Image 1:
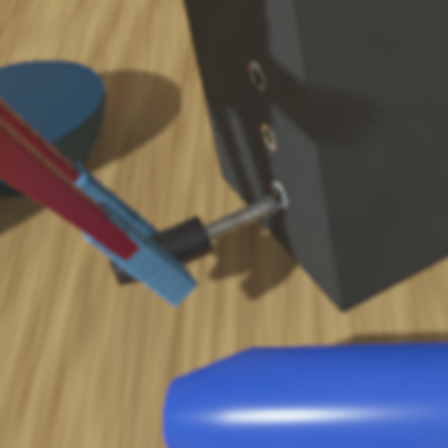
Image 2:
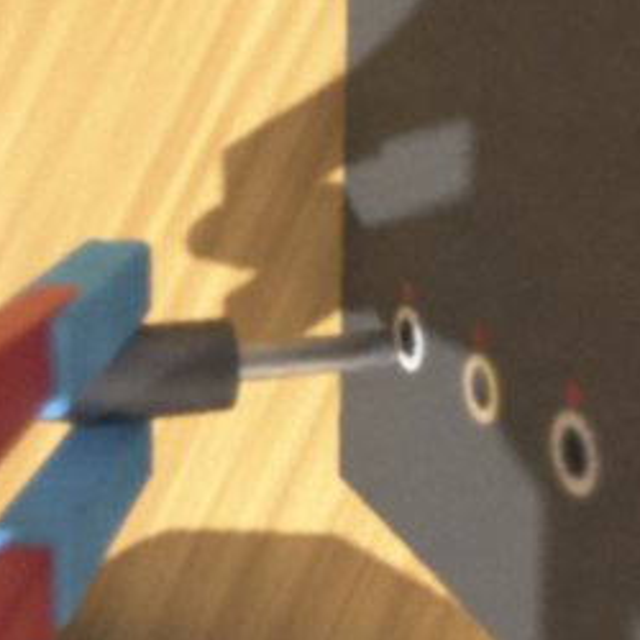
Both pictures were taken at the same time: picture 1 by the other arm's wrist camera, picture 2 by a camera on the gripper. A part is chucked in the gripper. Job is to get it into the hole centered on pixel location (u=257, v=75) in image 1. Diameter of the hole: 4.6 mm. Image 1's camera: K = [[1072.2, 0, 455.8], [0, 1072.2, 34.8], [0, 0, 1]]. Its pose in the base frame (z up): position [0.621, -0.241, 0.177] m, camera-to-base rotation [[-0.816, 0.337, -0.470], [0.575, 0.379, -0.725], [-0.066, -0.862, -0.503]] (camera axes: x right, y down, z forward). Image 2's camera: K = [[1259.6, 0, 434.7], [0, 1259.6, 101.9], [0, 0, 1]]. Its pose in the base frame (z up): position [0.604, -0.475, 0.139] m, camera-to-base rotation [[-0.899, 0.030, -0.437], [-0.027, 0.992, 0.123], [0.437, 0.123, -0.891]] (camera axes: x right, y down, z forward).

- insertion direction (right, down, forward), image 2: [0.90, -0.03, 0.44]

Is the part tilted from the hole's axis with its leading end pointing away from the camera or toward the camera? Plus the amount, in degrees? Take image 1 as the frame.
toward, 1 degree
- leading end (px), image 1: (276,202)

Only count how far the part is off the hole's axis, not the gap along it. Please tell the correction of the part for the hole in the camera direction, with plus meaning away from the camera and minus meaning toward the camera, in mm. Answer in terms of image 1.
-19.1 mm

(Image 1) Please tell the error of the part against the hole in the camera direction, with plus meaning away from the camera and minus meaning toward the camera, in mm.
+19.1 mm

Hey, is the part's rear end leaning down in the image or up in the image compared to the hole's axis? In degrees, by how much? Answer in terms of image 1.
up, 1 degree
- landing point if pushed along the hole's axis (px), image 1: (282,199)
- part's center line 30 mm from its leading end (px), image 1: (153,256)
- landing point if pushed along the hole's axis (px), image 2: (404,346)
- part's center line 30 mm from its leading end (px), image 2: (106,374)
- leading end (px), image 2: (390,347)
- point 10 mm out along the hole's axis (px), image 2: (467,472)
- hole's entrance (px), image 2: (573,453)
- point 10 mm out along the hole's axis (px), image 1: (215,92)
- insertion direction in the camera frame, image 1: [0.82, -0.34, 0.47]

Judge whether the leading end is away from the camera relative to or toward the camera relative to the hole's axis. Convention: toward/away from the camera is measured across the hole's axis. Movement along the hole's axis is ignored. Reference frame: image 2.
away

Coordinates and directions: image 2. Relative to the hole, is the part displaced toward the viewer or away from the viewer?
Away from the viewer
